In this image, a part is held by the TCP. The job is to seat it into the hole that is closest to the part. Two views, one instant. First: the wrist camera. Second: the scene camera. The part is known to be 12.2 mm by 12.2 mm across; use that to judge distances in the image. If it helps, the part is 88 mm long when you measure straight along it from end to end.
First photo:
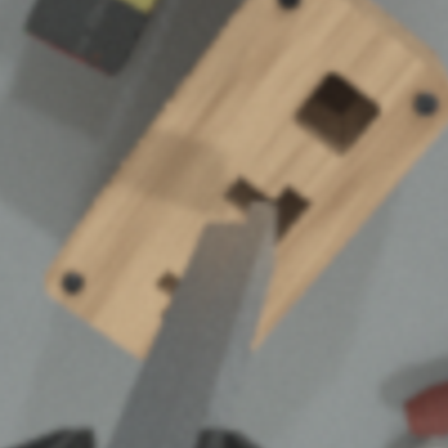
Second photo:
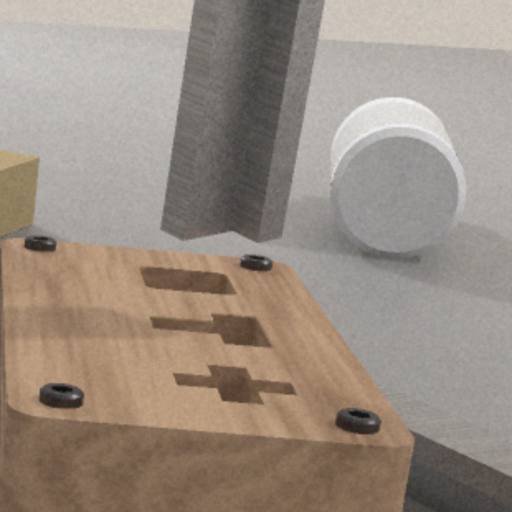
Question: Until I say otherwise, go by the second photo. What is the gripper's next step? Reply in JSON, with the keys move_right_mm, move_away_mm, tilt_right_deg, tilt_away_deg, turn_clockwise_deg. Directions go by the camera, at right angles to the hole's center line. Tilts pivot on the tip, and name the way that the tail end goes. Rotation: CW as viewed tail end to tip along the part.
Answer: {"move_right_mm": 1.5, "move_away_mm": 1.9, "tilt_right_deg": -2, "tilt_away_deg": 8, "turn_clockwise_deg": 37}
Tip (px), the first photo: (240, 233)
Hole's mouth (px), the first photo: (259, 208)
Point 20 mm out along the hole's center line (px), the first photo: (251, 246)
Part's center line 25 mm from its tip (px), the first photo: (213, 305)
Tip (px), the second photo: (209, 227)
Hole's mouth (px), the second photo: (208, 326)
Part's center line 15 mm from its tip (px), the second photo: (229, 105)
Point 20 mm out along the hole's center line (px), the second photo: (230, 164)
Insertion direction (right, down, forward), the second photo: [-0.09, 0.95, 0.31]
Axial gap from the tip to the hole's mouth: 12.5 mm
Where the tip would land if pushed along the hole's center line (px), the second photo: (195, 329)
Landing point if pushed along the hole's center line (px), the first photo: (246, 210)
